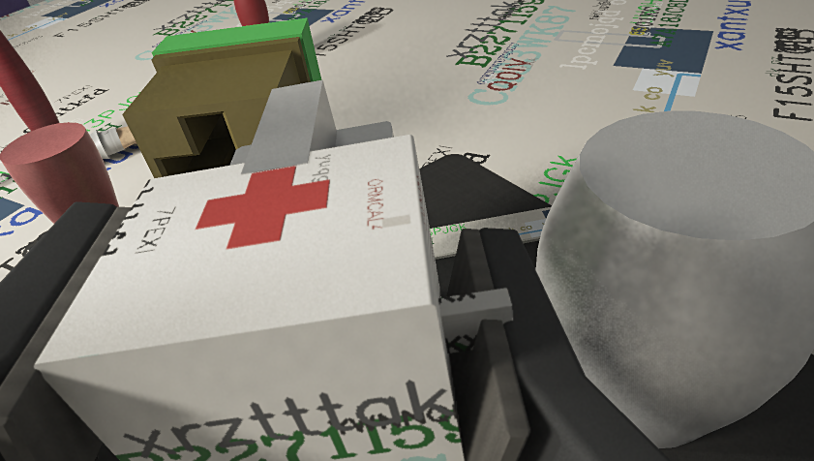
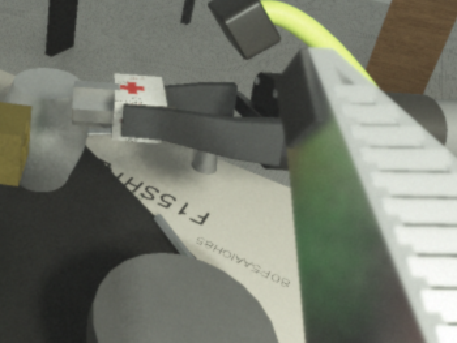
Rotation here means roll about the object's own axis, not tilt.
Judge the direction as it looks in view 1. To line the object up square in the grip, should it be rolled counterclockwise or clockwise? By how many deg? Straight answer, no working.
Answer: 16° clockwise
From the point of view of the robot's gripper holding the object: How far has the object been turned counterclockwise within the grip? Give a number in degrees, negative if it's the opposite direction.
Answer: 16
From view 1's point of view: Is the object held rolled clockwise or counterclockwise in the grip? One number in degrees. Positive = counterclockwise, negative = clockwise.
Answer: 16
